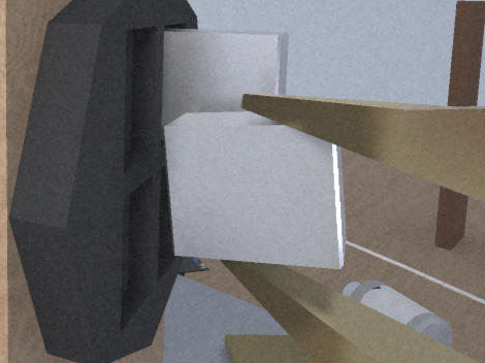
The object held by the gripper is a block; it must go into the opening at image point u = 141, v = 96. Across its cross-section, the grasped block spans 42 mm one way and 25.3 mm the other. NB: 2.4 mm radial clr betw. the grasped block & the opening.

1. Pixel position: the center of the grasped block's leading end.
(178, 180)

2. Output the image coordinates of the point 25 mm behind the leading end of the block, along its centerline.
(253, 182)

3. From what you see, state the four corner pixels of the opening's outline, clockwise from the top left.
(126, 29), (156, 26), (153, 152), (123, 173)

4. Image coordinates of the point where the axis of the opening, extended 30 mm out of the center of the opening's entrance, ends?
(228, 103)

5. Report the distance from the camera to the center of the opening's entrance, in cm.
20.4 cm

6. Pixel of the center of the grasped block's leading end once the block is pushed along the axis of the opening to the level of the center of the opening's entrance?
(138, 175)

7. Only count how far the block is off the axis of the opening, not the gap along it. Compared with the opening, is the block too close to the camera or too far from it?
Too far

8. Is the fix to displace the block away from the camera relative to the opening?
No

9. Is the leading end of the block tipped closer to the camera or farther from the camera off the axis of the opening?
farther

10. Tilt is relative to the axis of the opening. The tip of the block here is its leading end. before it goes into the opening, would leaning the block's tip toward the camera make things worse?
no

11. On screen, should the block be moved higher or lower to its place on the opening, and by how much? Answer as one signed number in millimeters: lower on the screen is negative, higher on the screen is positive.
+27.2 mm

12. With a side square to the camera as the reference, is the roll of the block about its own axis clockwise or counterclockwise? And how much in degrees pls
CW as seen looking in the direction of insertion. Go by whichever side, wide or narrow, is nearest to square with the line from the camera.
16.0° counterclockwise

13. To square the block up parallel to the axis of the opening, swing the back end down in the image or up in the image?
down

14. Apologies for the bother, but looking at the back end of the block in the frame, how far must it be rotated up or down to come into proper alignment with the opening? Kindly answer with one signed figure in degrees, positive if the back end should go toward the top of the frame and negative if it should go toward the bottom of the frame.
-6.4°

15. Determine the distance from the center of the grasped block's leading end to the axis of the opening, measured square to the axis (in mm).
27.7
